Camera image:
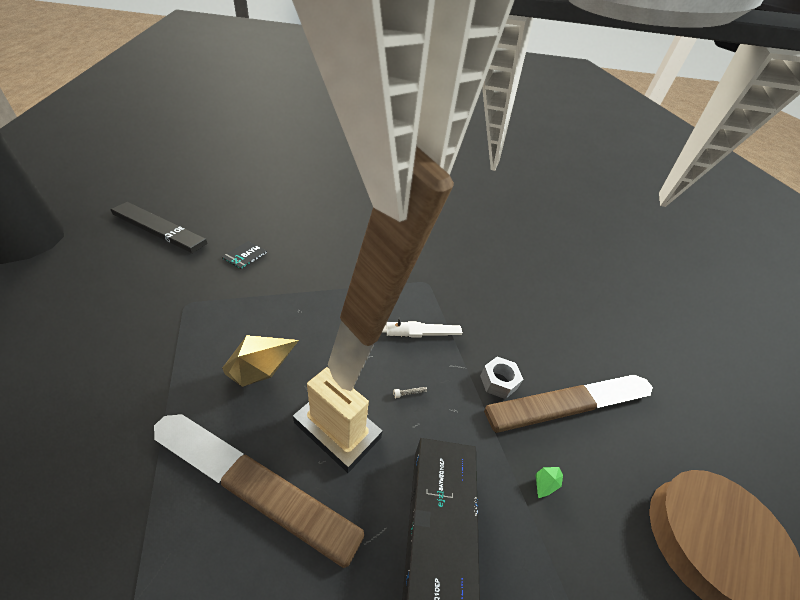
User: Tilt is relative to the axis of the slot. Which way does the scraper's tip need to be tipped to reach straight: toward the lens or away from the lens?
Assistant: Toward the lens, by 10°.

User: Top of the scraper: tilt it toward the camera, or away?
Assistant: Away

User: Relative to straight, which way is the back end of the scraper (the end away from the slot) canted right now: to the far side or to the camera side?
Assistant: Camera side

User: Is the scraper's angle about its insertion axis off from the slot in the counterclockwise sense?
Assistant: No.

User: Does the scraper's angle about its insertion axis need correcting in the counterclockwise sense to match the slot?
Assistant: Yes.

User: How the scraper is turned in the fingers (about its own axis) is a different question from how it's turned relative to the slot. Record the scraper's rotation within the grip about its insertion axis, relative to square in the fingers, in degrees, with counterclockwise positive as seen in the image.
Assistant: +5°

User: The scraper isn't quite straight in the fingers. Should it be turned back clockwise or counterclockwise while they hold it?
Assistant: It should be turned back clockwise, 5 degrees.

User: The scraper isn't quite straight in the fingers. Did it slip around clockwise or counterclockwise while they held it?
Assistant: It slipped around counterclockwise, 5 degrees.

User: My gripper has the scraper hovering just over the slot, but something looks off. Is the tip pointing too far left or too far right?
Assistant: Too far left.

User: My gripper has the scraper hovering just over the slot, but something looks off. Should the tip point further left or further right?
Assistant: Further right.
